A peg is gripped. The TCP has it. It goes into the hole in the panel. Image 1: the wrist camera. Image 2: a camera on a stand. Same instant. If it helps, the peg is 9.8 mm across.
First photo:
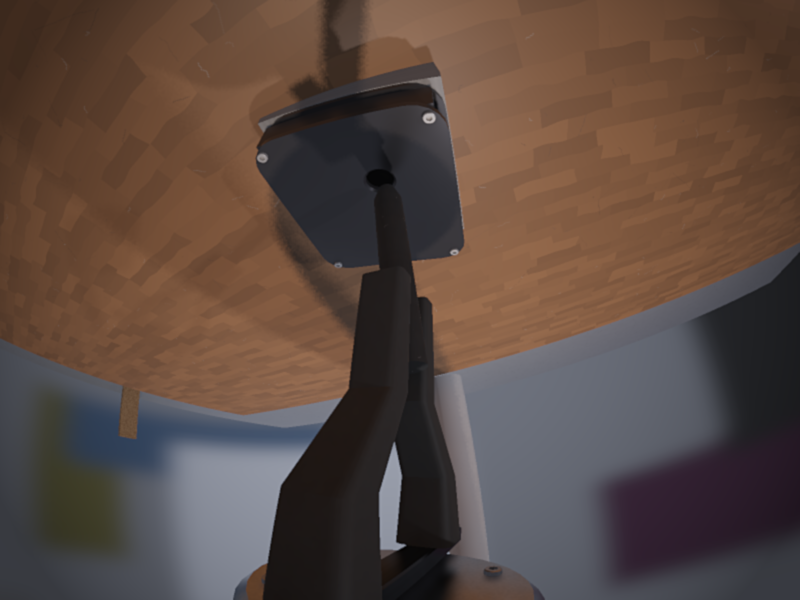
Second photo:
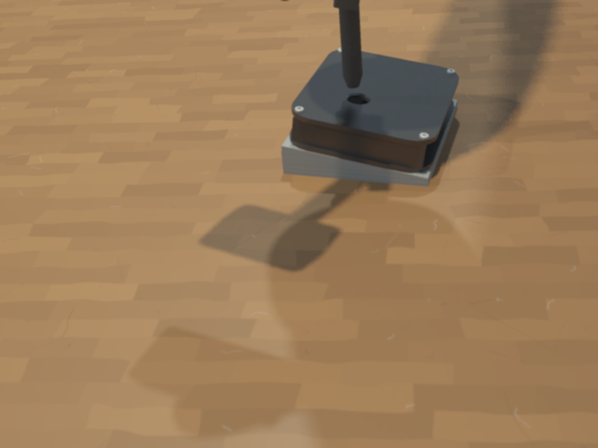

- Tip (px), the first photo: [386, 190]
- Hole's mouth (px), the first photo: [379, 181]
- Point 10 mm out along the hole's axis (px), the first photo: [378, 199]
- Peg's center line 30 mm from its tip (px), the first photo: [394, 254]
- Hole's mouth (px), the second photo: [358, 98]
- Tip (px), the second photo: [353, 85]
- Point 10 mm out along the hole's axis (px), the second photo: [360, 80]
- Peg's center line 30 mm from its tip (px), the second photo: [350, 27]
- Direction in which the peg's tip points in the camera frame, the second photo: [0.08, 0.81, 0.58]
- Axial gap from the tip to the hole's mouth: 6.7 mm
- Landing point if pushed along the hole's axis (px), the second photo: [351, 97]
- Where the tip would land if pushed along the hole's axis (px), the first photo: [387, 178]

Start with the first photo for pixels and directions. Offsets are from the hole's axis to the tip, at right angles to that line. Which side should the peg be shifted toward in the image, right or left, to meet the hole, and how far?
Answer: Left, 2.8 mm

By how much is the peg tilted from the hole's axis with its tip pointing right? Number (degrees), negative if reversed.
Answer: -7.0

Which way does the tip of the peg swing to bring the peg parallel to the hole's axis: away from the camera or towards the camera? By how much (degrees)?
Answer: Towards, 5.2 degrees

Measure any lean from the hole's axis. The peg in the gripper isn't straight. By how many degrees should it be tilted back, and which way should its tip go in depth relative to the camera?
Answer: 5.2°, tip toward the camera
